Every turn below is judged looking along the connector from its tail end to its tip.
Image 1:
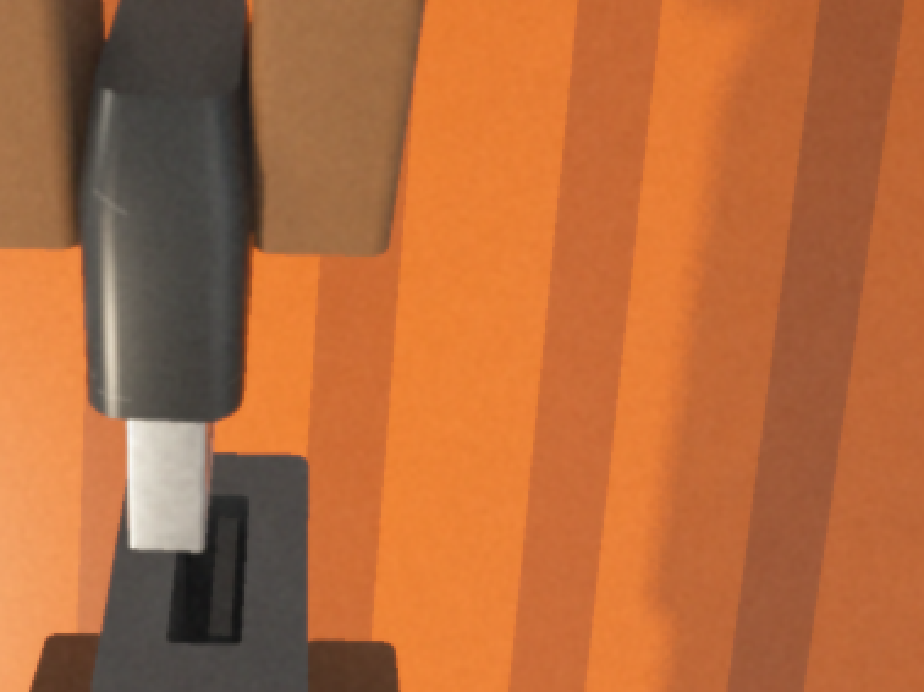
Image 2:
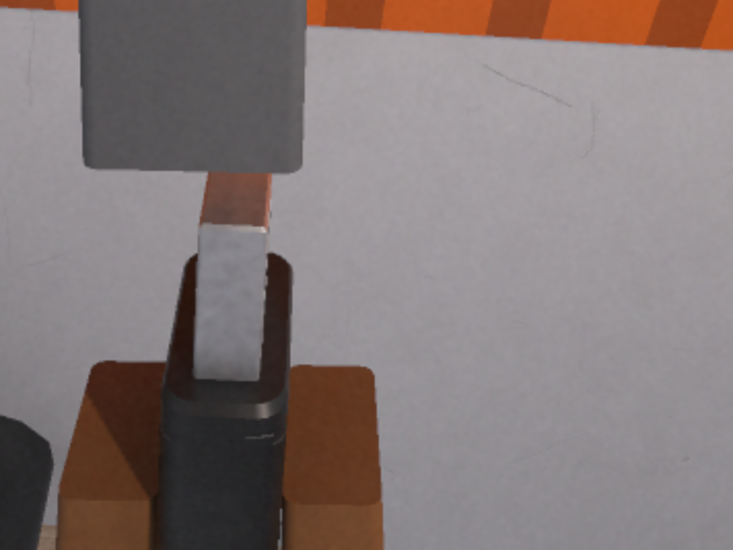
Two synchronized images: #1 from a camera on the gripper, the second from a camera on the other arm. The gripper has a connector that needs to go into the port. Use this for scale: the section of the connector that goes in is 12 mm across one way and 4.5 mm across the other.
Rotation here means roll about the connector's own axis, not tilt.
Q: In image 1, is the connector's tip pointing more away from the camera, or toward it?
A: away
